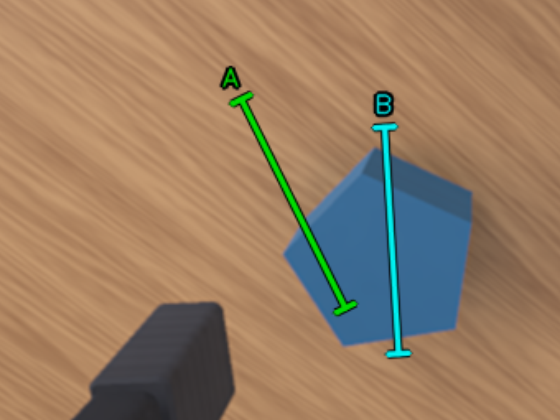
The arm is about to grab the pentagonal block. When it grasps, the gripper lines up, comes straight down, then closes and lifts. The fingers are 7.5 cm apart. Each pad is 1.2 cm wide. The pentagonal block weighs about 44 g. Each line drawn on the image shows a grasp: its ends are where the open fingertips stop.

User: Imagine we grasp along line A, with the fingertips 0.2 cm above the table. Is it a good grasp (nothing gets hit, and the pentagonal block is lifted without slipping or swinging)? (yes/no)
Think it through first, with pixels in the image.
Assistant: Open fingertips: (241, 99) and (345, 308)
Way in: a finger hits the pentagonal block at (354, 342).
Answer: no
